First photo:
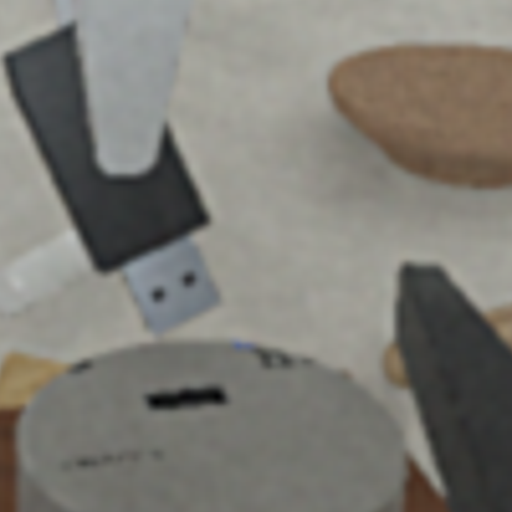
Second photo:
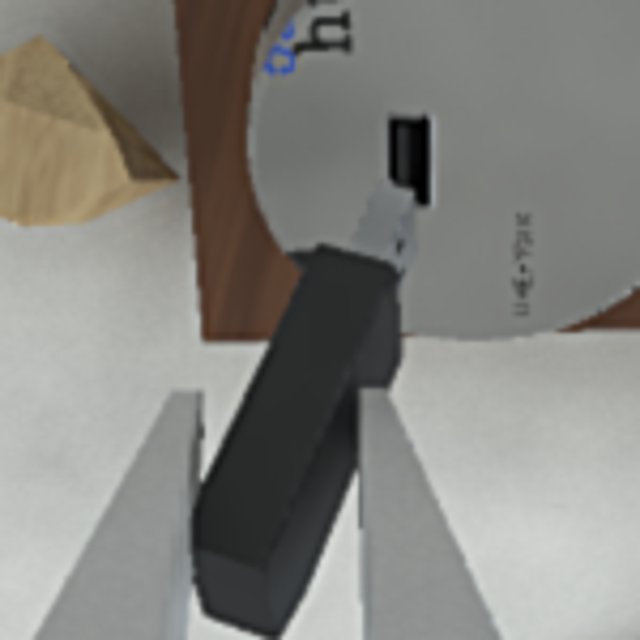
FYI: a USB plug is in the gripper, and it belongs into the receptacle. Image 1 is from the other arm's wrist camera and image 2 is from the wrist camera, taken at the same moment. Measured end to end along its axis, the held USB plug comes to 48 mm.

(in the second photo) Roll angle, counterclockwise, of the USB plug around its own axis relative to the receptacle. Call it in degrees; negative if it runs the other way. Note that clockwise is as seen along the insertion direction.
-1.9

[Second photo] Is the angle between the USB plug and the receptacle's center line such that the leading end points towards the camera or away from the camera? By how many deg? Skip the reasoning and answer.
21.4° towards

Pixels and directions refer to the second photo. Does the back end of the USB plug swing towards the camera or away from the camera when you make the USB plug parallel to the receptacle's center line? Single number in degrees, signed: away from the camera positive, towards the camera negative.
-21.4

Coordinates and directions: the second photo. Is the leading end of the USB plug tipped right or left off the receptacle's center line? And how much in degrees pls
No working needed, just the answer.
24.0° right

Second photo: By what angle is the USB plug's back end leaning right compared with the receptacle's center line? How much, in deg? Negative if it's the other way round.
-24.0

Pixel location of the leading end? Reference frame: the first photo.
[186, 319]

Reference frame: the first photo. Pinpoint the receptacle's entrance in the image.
[186, 398]

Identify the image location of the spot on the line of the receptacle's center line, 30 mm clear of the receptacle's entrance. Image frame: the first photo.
[195, 223]

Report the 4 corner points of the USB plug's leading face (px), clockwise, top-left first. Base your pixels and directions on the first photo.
[149, 334], [218, 300], [224, 303], [153, 337]

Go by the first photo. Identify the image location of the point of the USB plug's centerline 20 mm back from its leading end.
[131, 201]

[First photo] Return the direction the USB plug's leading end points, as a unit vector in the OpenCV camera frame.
[0.42, 0.90, 0.12]

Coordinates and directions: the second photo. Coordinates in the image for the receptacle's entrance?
[410, 162]

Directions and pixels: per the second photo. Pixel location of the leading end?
[398, 217]

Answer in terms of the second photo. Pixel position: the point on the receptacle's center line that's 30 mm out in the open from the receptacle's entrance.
[424, 298]

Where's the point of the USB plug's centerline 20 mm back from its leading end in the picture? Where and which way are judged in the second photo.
[336, 358]

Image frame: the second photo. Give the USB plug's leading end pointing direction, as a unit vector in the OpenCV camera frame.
[0.36, -0.69, 0.62]

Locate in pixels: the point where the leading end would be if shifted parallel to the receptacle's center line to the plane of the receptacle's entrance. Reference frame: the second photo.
[393, 162]

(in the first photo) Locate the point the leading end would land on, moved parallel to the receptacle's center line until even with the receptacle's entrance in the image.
[182, 392]

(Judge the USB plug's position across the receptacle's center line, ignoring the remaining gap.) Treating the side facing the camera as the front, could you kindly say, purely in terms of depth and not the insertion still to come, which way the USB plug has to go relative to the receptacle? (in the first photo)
Toward the front

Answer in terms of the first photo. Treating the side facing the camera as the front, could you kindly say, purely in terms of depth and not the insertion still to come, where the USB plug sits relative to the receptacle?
Behind it

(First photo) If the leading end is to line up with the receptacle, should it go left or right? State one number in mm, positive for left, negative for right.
-0.6

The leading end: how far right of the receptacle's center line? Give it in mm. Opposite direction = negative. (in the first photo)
-0.6
